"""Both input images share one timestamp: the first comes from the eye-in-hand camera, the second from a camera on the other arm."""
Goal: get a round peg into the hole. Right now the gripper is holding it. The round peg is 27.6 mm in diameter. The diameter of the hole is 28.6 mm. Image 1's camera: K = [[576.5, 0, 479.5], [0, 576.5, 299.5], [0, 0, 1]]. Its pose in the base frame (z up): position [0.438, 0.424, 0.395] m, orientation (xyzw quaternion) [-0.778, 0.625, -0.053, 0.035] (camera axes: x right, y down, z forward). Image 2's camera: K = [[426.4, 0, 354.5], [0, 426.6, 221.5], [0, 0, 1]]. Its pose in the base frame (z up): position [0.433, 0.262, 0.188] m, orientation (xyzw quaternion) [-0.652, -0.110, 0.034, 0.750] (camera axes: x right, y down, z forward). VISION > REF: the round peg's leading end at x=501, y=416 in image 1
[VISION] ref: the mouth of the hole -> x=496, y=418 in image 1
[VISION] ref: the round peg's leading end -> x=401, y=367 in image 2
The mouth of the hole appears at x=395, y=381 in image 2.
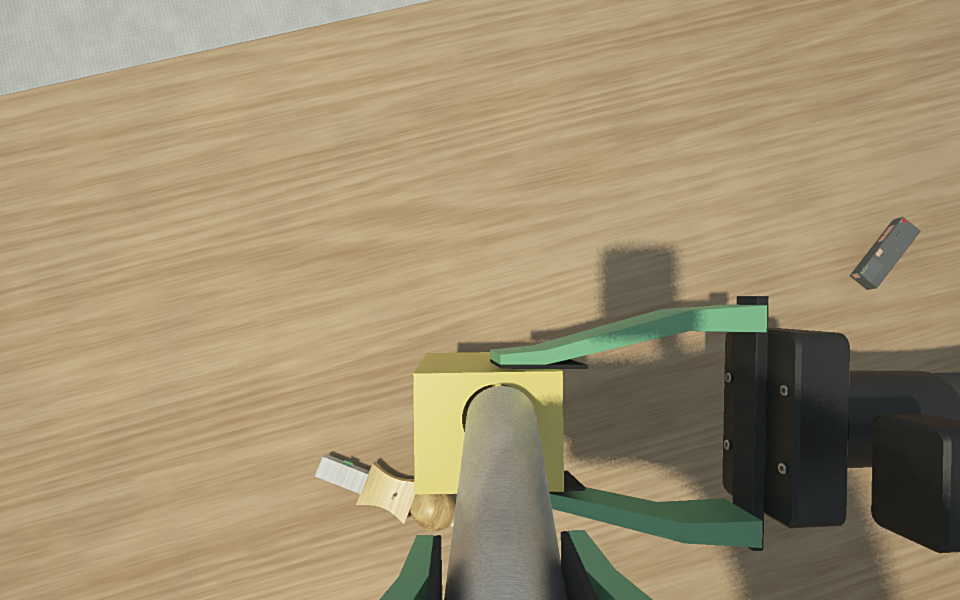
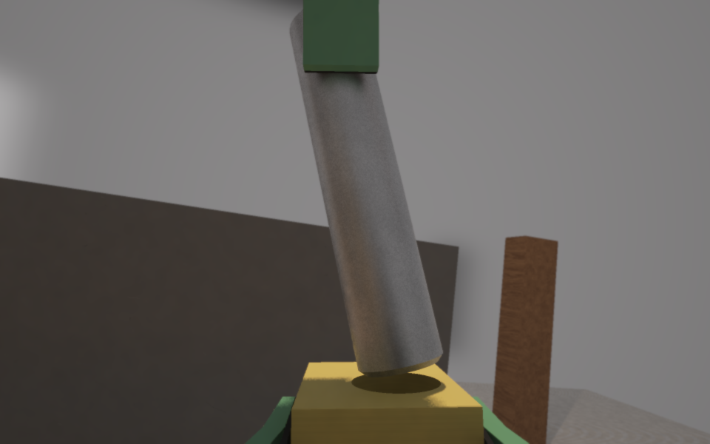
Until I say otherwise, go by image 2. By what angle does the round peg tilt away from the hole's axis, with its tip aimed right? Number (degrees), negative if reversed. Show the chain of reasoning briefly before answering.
Tip at x=401, y=367
50 mm back along its center line: x=368, y=216
If it were straight, that would be at x=398, y=212
The difference has a component of 30.7 px left
At about 2.97 px/mm, that's 30.7 / 2.97 = 10.3 mm
Its back end leans asin(10.3 / 50) = 12° that way, so its tip points right
Answer: 12

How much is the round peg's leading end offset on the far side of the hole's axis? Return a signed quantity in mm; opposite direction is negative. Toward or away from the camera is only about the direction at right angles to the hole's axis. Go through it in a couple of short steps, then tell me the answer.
Image 2: tip at x=401, y=367, hole at x=395, y=381
Image 1: tip at x=501, y=416, hole at x=496, y=418
Let g be the gap along the axis, d the offset away from image 2's camera, and s the offset to the right in image 2
s ≈ 2.0 mm
In image 2 it looks 4.4 mm out along the axis: 0.97 g + 0.22 d = 4.4
In image 1 it looks 2.0 mm across the axis (right is positive): -0.92 d + 0.39 s = 2.0
Solving: g = 4.8 mm, d = -1.3 mm
Answer: -1.3

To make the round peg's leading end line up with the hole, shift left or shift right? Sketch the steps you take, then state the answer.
Tip at x=401, y=367, hole at x=395, y=381
Gap along the axis ≈ 4.8 mm
Pushed straight in, it lands at x=402, y=382
Its miss has a component of 6.3 px right
Scale that way ≈ 3.15 px/mm
Offset = 6.3 / 3.15 = 2.0 mm
Answer: left

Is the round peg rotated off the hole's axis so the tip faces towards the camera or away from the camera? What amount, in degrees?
2 deg towards

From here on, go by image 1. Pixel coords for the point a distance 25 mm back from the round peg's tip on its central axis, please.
x=502, y=445

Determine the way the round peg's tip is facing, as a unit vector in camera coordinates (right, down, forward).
[0.03, -0.21, 0.98]

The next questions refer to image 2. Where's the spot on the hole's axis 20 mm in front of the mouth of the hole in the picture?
x=394, y=318

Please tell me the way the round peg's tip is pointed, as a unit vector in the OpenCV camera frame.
[0.21, 0.96, -0.18]

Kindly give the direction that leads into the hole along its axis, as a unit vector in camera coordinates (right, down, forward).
[0.00, 0.99, -0.13]

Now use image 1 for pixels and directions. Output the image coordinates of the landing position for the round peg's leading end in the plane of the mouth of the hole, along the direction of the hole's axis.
x=500, y=414
